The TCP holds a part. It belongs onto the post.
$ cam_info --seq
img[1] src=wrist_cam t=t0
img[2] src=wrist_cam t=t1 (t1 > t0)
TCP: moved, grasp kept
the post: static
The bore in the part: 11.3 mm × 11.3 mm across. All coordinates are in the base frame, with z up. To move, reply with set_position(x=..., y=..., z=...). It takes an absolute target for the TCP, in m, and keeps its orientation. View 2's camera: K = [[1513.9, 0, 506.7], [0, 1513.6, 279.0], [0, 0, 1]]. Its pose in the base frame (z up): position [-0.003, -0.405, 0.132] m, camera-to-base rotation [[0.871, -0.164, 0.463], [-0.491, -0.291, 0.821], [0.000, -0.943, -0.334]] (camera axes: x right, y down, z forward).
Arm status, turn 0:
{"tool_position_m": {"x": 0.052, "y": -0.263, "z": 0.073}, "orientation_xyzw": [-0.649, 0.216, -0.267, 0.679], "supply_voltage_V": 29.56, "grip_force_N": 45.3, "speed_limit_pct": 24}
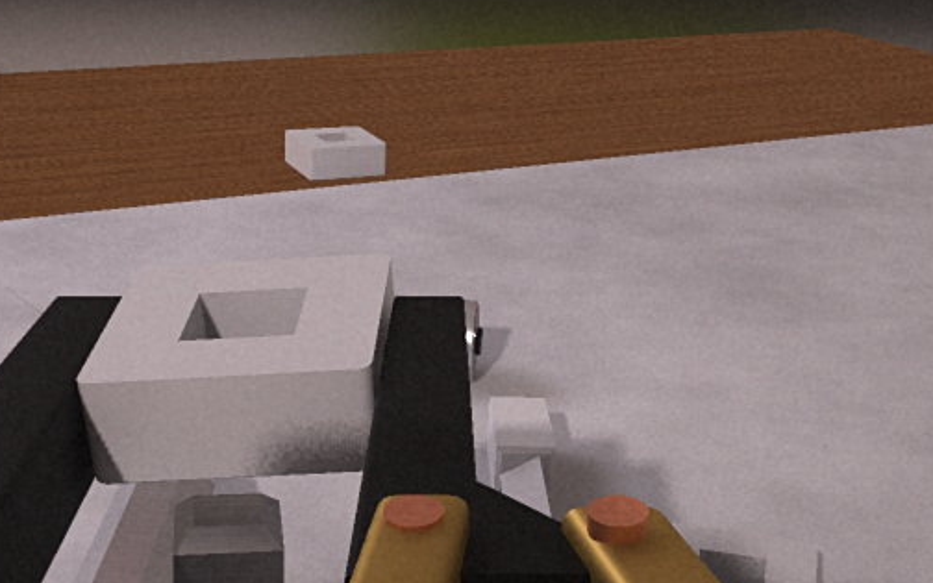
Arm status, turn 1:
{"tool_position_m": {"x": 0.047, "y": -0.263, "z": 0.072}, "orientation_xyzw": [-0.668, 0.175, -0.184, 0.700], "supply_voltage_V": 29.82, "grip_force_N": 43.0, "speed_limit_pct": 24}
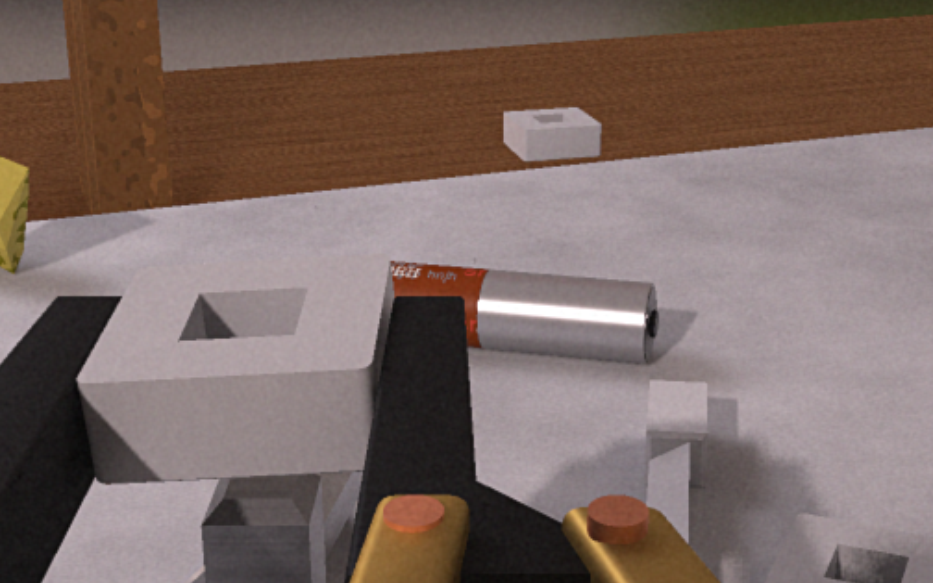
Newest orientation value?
[-0.668, 0.175, -0.184, 0.700]
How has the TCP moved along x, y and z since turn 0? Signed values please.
{"x": -0.005, "y": 0.000, "z": -0.001}
